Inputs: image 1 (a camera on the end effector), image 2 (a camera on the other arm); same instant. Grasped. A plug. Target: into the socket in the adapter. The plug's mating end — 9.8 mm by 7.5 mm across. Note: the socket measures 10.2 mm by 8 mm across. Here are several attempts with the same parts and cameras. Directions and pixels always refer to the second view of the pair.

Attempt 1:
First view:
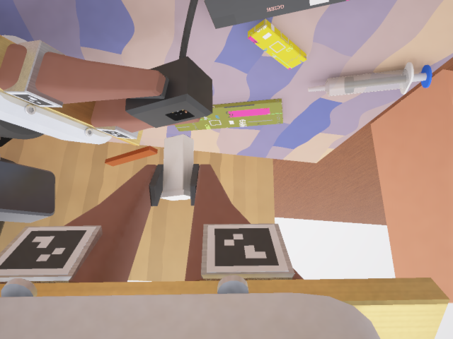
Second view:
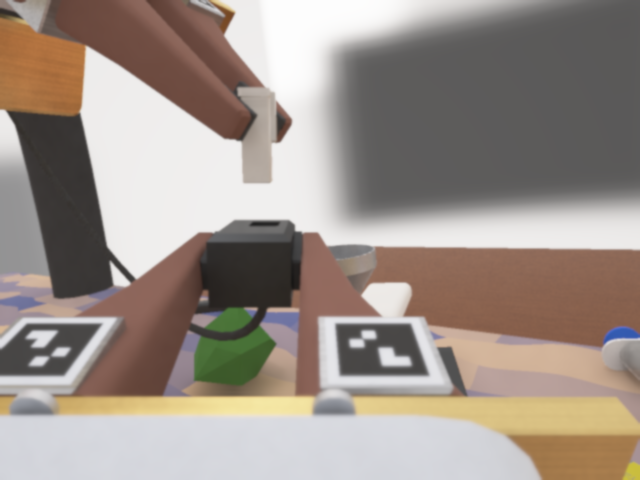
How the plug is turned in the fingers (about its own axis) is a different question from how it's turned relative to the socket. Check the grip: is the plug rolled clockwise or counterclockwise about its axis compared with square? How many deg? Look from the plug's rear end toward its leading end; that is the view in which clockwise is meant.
counterclockwise, 30°
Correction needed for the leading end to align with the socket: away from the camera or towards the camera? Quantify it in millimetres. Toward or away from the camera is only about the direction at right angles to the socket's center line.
towards, 1.3 mm
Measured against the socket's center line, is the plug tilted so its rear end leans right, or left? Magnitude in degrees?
left, 1°
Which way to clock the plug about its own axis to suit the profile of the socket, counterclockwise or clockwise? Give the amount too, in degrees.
clockwise, 2°
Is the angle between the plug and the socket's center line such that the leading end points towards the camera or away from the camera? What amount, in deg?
0°
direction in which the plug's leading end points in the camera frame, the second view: [0.01, 0.99, 0.16]
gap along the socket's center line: 11.1 mm

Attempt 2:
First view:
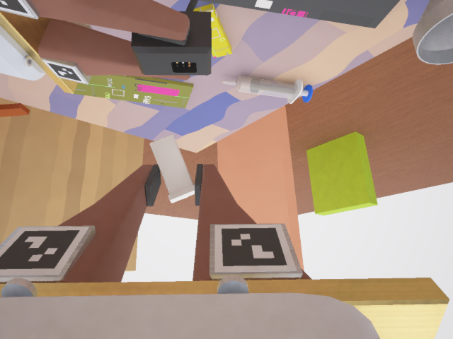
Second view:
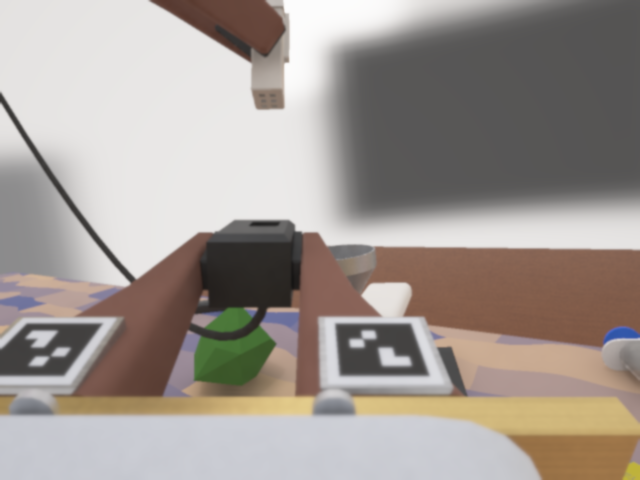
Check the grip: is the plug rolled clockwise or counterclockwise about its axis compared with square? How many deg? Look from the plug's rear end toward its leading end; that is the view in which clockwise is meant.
clockwise, 2°
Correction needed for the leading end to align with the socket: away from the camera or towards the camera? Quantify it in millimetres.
away, 8.5 mm
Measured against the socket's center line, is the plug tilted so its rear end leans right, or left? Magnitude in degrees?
right, 2°
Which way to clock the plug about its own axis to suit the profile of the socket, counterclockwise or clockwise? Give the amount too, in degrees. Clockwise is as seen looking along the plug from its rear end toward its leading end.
0°
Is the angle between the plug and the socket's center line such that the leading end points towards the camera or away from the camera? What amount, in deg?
towards, 22°
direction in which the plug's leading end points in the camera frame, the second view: [0.01, 0.97, -0.23]
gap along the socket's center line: 31.4 mm
